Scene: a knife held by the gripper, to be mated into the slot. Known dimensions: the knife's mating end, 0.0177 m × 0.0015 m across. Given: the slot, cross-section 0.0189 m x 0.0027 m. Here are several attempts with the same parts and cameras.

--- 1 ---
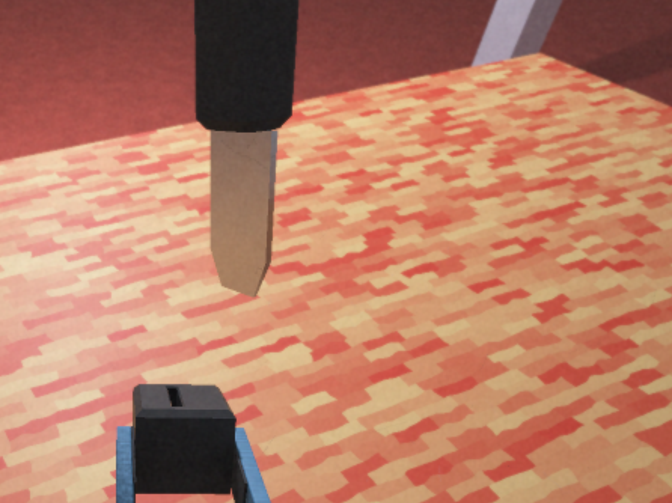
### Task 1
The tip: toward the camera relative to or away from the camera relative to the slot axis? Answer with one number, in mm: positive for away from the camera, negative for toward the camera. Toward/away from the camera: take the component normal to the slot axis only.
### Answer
-21
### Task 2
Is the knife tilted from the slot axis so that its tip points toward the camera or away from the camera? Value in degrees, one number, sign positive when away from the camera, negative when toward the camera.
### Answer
12
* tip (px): (238, 291)
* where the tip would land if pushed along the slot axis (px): (228, 423)
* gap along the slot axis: 30 mm

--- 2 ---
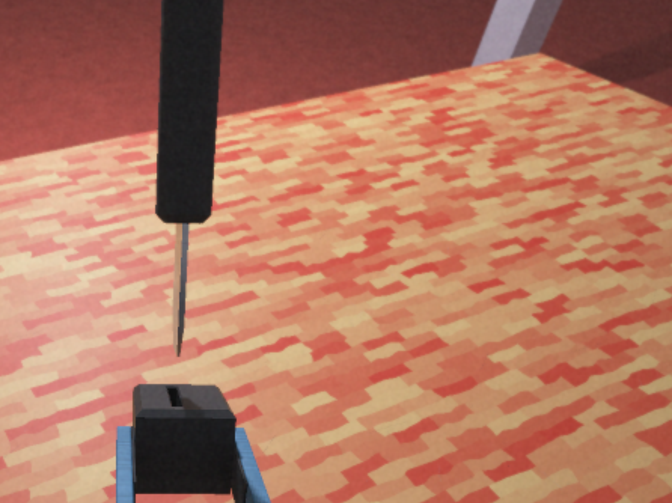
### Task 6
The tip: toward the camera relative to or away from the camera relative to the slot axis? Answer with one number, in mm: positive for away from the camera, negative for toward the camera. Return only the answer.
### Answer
0
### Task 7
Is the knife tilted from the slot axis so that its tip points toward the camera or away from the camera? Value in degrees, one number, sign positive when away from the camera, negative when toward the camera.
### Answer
0
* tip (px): (176, 352)
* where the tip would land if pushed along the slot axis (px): (174, 395)
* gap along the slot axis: 12 mm
